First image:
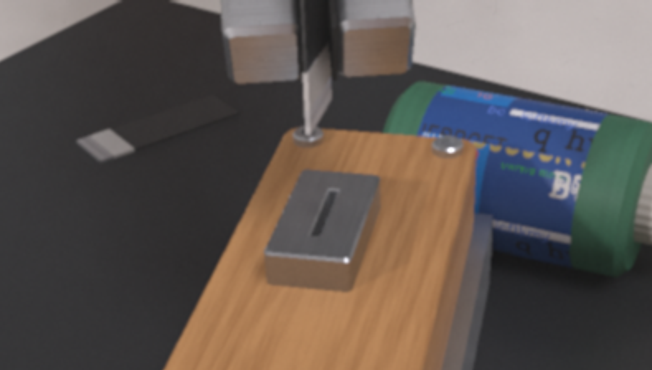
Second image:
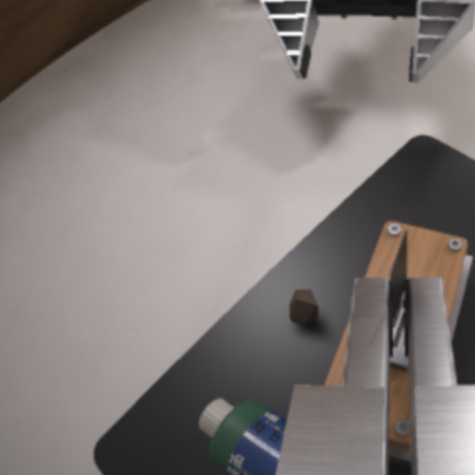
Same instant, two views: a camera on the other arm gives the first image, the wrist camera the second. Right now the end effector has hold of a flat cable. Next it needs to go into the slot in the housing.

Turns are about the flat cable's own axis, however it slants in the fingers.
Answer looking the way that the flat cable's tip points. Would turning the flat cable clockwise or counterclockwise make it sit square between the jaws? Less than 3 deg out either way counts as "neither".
Counterclockwise
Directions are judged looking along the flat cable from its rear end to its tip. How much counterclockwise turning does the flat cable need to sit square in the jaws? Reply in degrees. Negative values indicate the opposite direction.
18
